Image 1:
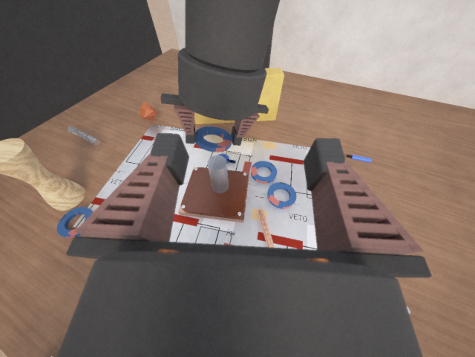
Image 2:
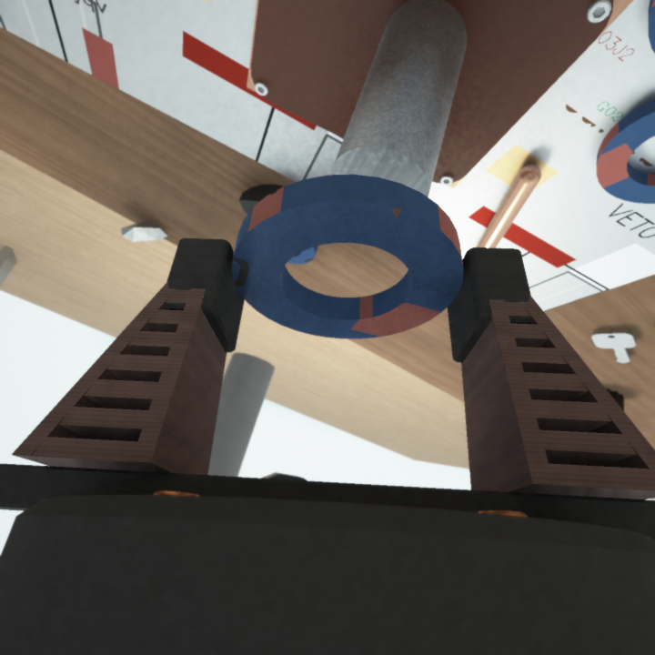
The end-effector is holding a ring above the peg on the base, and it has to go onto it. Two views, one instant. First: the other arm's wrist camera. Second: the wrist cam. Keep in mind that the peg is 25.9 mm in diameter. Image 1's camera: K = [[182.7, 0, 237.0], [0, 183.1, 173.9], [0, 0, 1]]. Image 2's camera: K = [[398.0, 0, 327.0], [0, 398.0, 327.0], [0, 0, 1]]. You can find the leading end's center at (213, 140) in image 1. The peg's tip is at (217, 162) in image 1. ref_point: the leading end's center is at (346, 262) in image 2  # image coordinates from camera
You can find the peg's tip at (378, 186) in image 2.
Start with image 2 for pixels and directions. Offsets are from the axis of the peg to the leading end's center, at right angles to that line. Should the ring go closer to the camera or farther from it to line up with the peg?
Farther
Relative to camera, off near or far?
Near
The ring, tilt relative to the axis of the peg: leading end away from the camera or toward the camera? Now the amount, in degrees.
away, 9°
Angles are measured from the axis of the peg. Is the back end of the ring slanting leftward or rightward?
It slants rightward.
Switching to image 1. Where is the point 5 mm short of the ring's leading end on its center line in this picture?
(213, 137)
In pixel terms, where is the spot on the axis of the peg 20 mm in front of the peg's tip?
(215, 152)
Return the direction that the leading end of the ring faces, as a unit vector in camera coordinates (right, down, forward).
[-0.20, 0.70, 0.68]
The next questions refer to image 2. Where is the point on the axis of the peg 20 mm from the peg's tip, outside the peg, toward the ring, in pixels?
(359, 249)
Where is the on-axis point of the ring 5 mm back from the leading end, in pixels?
(345, 281)
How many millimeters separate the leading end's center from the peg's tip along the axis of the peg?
30.2 mm
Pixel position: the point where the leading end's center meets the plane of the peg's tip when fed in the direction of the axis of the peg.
(380, 157)
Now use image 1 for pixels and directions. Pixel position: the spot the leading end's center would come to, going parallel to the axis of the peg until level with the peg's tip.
(215, 157)
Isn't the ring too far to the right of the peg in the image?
No
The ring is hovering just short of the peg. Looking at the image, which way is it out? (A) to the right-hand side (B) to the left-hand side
B
